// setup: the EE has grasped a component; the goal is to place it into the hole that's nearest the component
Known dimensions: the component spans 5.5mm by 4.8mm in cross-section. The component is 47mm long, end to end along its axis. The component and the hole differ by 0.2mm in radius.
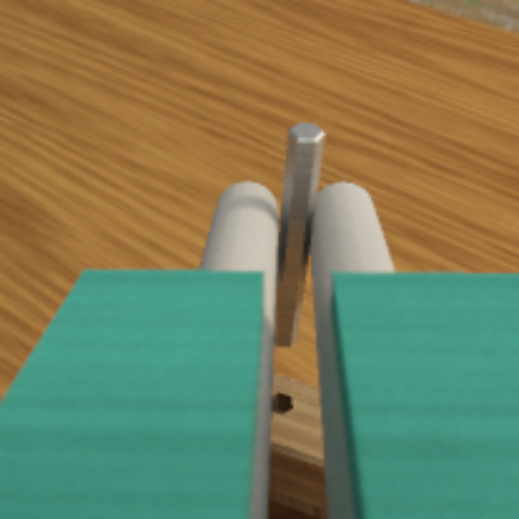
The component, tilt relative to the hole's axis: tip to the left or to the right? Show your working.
Tip at [283, 338]
30 mm back along its center line: [296, 219]
If it were straight, that would be at [282, 222]
The difference has a component of 14.5 px to the right
At about 6.1 px/mm, that's 14.5 / 6.1 = 2.4 mm
Its back end leans asin(2.4 / 30) = 5° that way, so its tip points to the left
So: Left
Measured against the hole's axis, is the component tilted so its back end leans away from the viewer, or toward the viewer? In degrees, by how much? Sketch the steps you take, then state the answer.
If it were straight, the component would be seen about 39° from end-on
It's seen about 41° from end-on
Its back end leans 41 - 39 = 2° away from the viewer, so its tip points toward the viewer
So: 2 degrees away
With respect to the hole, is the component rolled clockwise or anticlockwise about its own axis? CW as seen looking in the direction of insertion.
Anticlockwise
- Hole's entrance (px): [280, 403]
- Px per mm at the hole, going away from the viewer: 3.9
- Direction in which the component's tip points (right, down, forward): [-0.04, 0.71, 0.71]
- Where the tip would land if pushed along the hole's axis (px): [284, 403]
